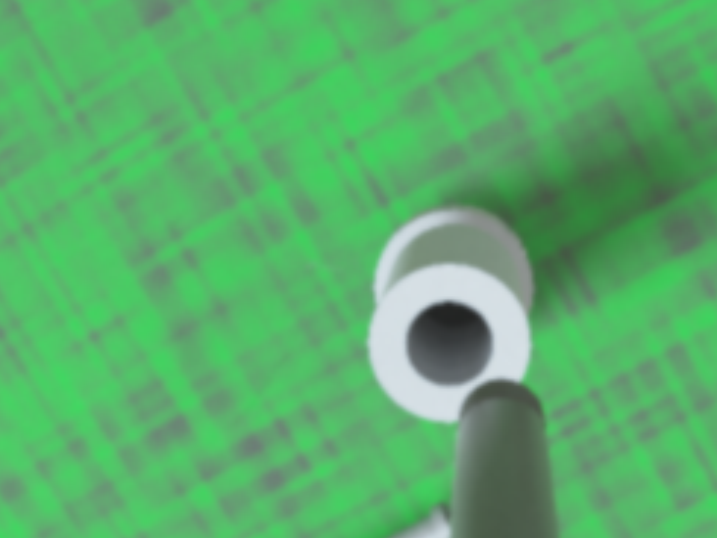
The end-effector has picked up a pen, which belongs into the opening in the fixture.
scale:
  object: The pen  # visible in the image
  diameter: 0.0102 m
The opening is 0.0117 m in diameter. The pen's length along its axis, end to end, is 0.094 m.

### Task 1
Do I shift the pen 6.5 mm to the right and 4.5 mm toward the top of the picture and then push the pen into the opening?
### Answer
Not yet. That move goes the wrong way. Move the pen 6.5 mm to the left and 4.5 mm toward the top of the picture. Then guide it straight in.
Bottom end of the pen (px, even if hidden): (501, 417)
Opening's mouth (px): (449, 344)
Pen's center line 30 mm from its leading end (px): (503, 506)
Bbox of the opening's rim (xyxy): [404, 300, 494, 387]
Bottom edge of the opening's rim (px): (449, 387)
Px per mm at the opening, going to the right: 7.6
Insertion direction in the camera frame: [0.01, -0.28, 0.96]
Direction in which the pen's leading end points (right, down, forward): [0.02, -0.30, 0.95]
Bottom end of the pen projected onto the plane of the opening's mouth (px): (498, 377)
